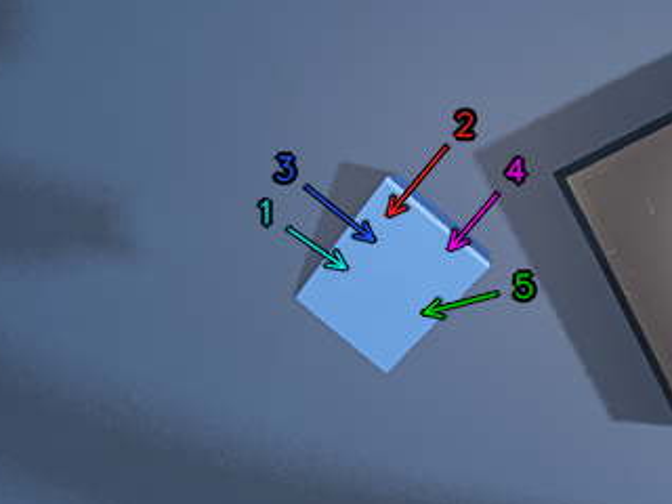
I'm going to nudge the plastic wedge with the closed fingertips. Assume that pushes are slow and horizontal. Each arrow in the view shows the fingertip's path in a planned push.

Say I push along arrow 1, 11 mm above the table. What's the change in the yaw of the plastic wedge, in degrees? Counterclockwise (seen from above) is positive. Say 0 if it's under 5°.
13
